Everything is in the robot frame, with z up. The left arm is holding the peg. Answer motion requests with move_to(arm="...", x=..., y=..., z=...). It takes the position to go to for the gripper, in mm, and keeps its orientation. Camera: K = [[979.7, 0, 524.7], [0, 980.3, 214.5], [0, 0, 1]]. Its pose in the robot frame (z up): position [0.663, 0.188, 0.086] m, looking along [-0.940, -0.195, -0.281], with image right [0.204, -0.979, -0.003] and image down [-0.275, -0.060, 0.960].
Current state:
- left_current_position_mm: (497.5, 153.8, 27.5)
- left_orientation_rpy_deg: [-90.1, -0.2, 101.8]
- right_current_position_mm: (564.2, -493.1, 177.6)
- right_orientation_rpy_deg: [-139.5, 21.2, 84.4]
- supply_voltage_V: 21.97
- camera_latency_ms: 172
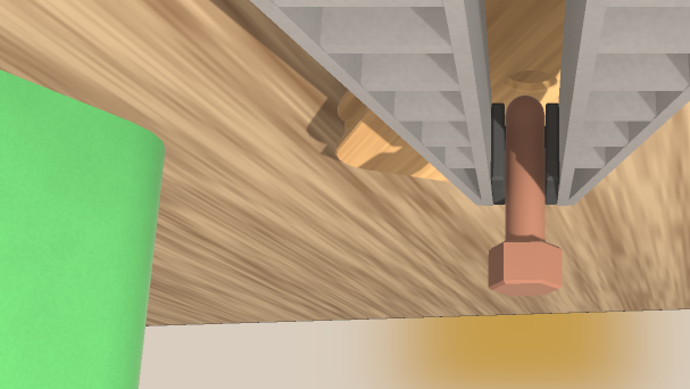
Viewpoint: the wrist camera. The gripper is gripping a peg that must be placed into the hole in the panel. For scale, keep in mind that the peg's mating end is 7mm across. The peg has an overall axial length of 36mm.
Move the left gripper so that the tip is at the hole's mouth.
move_to(arm="left", x=497.7, y=152.8, z=24.4)
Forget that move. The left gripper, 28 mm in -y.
move_to(arm="left", x=497.5, y=125.8, z=27.5)
